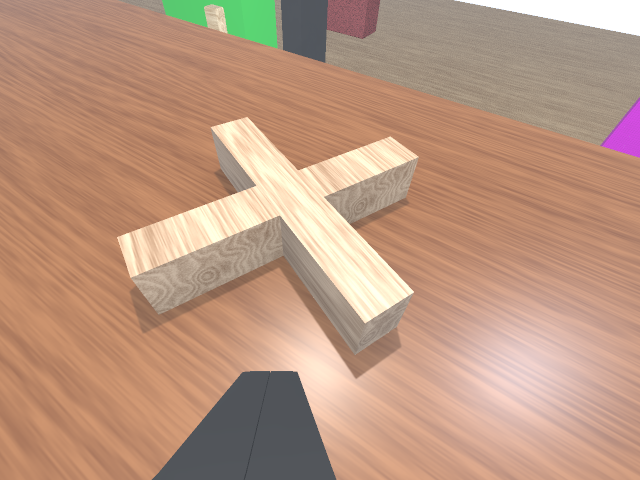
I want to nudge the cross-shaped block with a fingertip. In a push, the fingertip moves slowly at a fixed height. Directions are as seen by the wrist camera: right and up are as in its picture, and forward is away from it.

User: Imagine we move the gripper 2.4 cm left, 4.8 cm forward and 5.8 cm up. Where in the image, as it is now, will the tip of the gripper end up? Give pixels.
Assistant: (231, 192)

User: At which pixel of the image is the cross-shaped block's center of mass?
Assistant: (290, 213)

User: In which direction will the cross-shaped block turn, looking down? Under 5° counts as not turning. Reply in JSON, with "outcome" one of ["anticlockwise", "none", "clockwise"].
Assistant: {"outcome": "clockwise"}

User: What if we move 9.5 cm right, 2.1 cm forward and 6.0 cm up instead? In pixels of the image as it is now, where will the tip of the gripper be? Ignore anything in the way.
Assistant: (559, 174)
